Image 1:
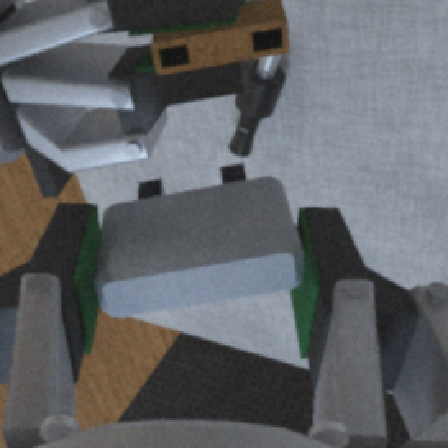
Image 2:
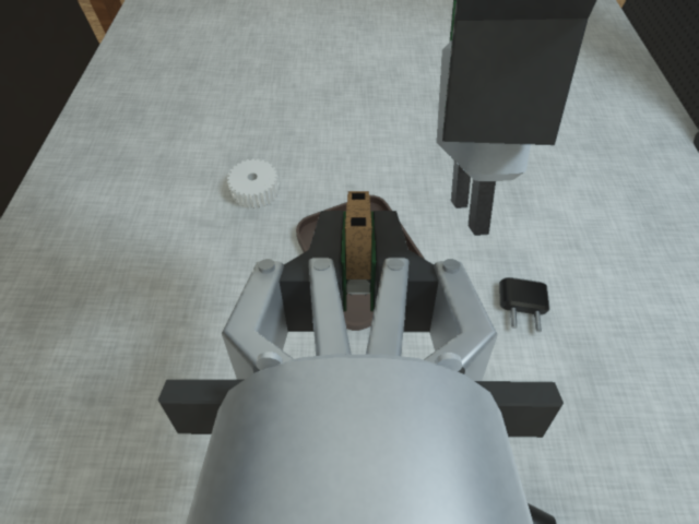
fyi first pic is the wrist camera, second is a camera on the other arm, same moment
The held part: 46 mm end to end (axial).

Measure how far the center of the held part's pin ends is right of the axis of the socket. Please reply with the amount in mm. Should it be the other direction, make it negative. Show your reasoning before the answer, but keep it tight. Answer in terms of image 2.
Tip at [467, 217], socket at [358, 207]
Gap along the axis ≈ 1.9 mm
Pushed straight in, it lands at [466, 223]
Its miss has a component of 108.9 px right
Scale that way ≈ 3.27 px/mm
Offset = 108.9 / 3.27 = 33.3 mm
Final answer: 33.3

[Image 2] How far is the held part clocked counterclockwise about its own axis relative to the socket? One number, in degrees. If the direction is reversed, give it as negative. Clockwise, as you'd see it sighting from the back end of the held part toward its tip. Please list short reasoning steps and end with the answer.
Across its tip, its midline runs from [460, 217] to [474, 217]
Matched to the socket, that would run from [460, 217] to [474, 217]
So it's rolled about 0°
Final answer: 0

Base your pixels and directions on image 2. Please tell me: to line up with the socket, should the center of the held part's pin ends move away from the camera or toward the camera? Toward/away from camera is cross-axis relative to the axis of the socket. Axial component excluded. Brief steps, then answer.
Image 2: tip at [467, 217], socket at [358, 207]
Image 1: tip at [191, 178], socket at [220, 48]
Let g be the gap along the axis, d the offset away from image 2's camera, and s the offset to the right in image 2
s ≈ 33.3 mm
In image 2 it looks -2.9 mm out along the axis: 0.93 g + 0.37 d - 0.05 s = -2.9
In image 1 it looks -9.3 mm across the axis (right is positive): 1.0 d - 0.04 s = -9.3
Solving: g = 1.8 mm, d = -8.0 mm
Final answer: Away

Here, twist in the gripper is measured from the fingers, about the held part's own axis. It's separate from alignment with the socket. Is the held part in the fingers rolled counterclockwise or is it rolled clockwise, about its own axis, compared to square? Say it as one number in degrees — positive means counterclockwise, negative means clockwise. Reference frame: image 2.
11

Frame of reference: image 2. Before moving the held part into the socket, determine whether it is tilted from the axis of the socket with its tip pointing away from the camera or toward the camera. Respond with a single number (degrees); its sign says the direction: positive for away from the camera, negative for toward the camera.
-3
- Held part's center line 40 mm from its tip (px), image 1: [198, 268]
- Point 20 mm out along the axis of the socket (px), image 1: [222, 82]
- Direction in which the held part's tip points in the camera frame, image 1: [-0.03, -0.64, 0.77]
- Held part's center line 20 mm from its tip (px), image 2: [474, 147]
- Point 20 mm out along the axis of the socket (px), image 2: [358, 145]
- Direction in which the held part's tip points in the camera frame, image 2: [0.03, 0.90, 0.44]
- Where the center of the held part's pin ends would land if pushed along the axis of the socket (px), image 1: [191, 174]

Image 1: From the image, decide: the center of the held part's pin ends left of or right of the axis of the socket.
Left

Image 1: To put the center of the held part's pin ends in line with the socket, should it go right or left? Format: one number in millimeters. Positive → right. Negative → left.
7.0
